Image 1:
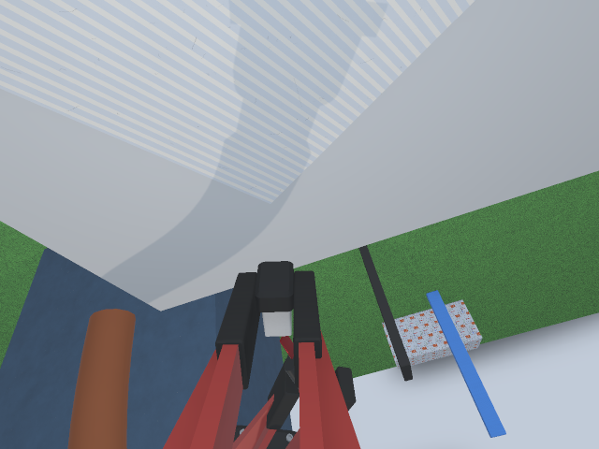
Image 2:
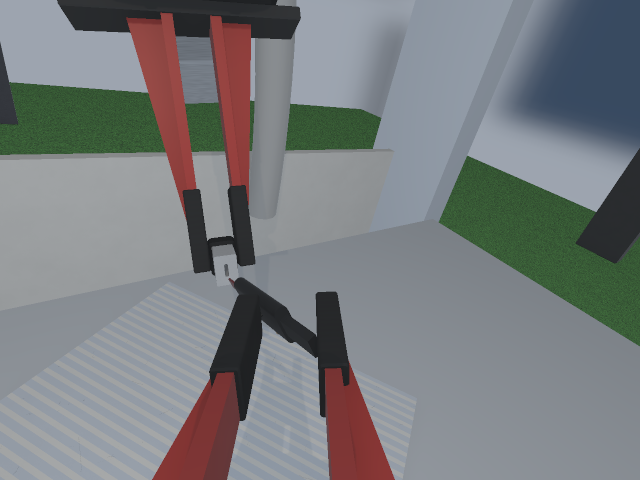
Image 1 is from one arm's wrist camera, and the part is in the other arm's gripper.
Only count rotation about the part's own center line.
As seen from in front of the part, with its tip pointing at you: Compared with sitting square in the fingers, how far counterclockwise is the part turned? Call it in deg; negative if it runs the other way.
-22

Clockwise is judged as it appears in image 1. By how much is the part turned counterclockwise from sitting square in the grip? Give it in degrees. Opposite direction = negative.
-22

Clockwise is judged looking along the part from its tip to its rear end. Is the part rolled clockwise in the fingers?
Yes

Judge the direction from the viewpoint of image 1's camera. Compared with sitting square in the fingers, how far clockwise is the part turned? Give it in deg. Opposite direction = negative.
22
